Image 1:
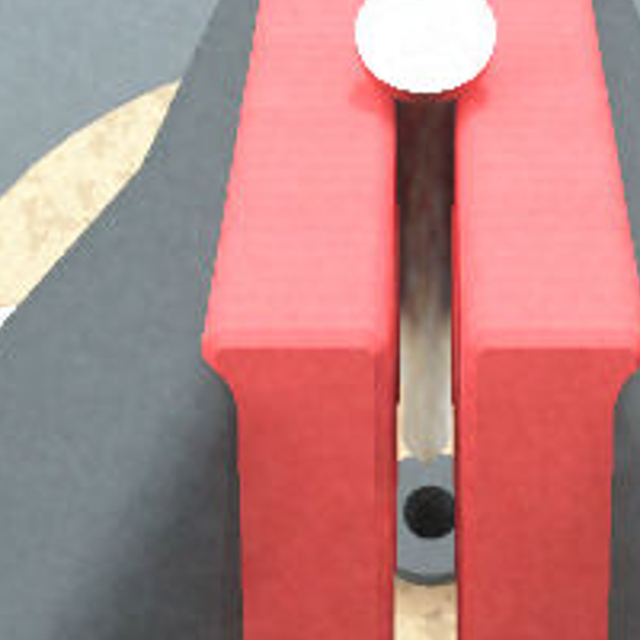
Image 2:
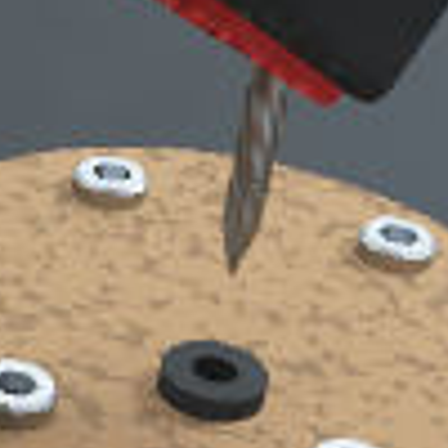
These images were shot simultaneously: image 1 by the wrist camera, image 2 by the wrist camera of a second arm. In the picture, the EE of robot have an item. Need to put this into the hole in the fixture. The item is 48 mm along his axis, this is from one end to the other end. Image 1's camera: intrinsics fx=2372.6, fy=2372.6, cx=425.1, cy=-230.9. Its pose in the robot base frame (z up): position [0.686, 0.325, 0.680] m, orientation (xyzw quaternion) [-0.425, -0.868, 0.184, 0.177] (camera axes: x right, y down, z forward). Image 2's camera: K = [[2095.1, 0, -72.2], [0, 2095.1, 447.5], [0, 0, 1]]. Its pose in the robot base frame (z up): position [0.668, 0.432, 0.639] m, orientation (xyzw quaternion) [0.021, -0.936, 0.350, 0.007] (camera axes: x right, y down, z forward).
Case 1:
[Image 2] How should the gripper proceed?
It's lined up and straight, so slide it straight in.
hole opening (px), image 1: x=430, y=512
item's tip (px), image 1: x=425, y=463
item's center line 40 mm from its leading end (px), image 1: x=425, y=127
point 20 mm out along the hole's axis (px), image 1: x=431, y=376
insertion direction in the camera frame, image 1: [0.00, 0.63, 0.78]
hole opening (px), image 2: x=215, y=369
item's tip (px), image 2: x=230, y=274
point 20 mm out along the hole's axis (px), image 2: x=267, y=123
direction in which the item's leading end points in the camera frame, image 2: [-0.09, 0.80, 0.59]
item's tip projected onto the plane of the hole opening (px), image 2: x=211, y=367
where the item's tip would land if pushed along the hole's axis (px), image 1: x=425, y=514
